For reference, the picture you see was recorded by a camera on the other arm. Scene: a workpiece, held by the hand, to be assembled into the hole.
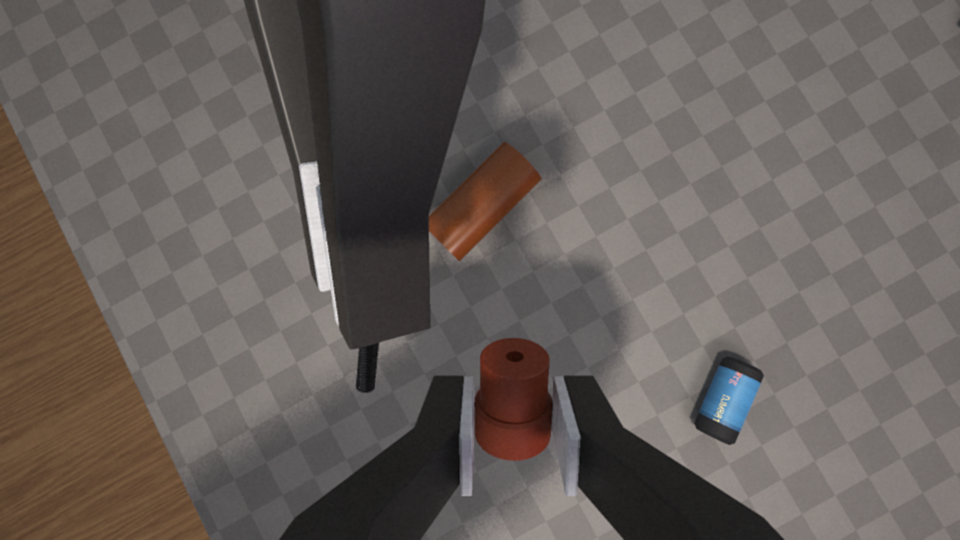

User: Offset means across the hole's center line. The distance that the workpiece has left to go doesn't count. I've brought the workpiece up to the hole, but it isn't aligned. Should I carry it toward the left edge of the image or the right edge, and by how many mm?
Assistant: The right edge, 33.1 mm
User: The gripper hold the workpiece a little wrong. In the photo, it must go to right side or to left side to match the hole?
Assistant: Right side
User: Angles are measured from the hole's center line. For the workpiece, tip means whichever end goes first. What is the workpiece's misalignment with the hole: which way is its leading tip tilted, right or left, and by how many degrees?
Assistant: Left, 9 degrees
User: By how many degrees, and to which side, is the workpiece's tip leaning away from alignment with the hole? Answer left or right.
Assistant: 9 degrees, left
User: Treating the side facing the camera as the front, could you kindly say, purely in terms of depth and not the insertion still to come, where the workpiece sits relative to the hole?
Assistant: In front of it
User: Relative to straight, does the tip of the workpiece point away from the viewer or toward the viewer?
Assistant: toward
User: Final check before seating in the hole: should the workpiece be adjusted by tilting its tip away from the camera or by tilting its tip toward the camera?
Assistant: It should be adjusted by tilting its tip 4° away from the camera.
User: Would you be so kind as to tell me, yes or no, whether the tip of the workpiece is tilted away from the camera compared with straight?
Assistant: No
